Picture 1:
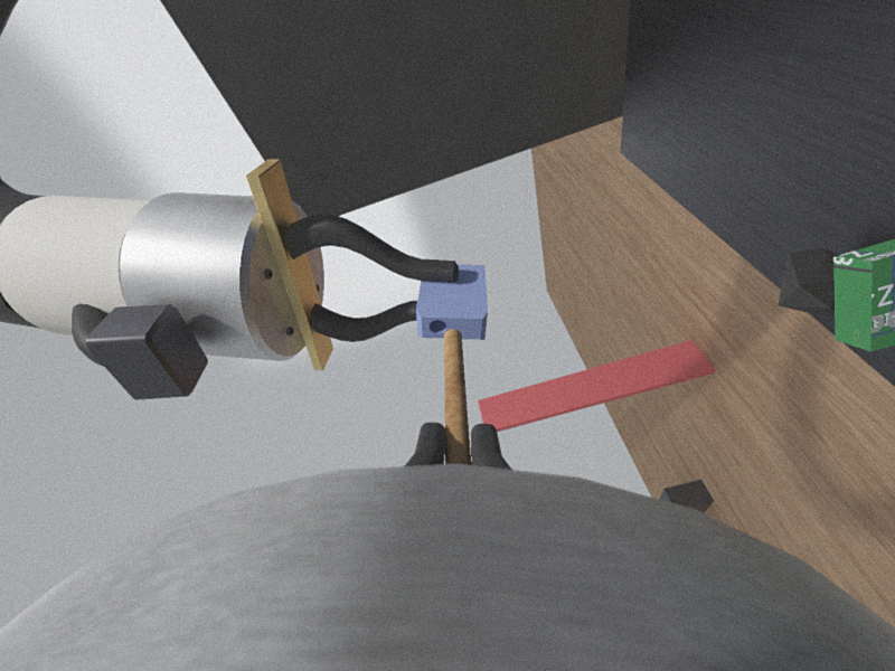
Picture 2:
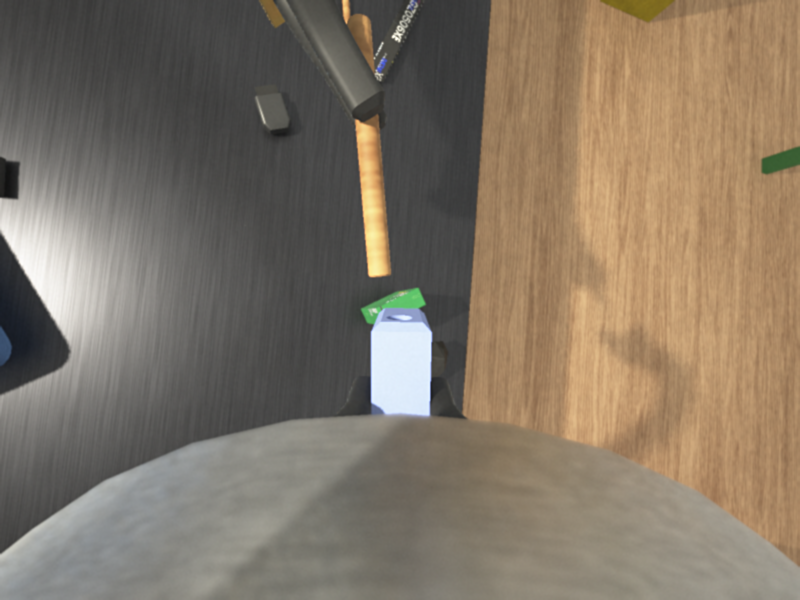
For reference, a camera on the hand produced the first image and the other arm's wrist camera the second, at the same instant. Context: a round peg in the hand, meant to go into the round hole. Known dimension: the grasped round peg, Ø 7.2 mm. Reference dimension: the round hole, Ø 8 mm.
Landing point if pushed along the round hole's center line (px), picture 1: (453, 316)
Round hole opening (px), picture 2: (399, 317)
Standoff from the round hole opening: 12 mm
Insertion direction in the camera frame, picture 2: [-0.01, 0.99, 0.13]
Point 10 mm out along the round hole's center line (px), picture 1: (436, 342)
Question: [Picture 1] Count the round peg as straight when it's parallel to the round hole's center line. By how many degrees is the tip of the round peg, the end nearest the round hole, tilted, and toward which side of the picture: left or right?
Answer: 3° to the left
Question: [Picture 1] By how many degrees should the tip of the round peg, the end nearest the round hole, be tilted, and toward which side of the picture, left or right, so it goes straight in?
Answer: 3° to the right
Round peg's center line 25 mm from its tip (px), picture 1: (454, 379)
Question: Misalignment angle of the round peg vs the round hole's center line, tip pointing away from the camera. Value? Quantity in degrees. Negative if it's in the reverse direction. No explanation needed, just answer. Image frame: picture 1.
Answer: 5
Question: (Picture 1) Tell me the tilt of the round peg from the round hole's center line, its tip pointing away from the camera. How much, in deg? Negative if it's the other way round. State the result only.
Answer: 5
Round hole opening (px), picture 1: (437, 326)
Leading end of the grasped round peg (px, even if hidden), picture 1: (452, 335)
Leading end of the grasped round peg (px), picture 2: (380, 276)
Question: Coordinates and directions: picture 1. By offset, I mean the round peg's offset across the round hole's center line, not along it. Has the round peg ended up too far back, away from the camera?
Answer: No
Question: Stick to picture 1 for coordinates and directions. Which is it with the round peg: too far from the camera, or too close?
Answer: Too close to the camera, 7 mm.
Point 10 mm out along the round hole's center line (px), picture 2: (399, 285)
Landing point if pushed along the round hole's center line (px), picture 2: (379, 313)
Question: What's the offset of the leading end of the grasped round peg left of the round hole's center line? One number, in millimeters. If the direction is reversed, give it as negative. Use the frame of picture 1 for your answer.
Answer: -6
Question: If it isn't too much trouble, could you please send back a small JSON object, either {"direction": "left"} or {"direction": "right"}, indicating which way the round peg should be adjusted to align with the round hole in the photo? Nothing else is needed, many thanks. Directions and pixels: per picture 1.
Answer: {"direction": "left"}
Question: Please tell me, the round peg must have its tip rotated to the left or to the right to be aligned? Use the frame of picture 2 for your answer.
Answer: To the left.
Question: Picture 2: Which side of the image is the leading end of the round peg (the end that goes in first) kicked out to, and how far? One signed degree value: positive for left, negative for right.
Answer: -5°
